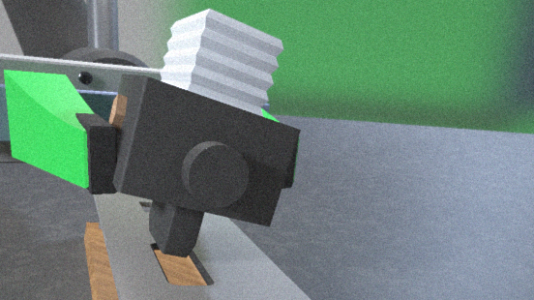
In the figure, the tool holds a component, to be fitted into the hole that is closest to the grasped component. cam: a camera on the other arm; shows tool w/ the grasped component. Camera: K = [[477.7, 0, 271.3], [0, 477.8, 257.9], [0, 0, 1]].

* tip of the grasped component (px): x=166, y=243
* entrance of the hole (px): x=180, y=262
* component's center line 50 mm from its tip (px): x=211, y=75
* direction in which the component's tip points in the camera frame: [-0.30, 0.93, 0.23]
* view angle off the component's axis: 75 degrees
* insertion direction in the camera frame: [-0.19, 0.93, 0.32]
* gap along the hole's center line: 2 mm
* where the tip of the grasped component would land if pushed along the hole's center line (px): x=166, y=249
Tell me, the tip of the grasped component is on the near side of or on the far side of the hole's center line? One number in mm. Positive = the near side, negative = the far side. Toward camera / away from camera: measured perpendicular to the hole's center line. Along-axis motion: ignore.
-9
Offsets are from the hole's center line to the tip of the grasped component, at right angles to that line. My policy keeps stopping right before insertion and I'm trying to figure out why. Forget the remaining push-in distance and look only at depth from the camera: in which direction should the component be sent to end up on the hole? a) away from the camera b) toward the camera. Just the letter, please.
b
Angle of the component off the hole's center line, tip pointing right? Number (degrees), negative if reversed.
-8
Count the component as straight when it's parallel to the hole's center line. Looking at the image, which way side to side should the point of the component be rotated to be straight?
Right
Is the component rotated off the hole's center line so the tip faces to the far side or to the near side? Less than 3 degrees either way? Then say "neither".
near side
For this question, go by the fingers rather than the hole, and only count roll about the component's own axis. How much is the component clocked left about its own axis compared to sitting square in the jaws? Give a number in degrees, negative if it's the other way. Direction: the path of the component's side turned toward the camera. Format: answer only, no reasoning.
+7
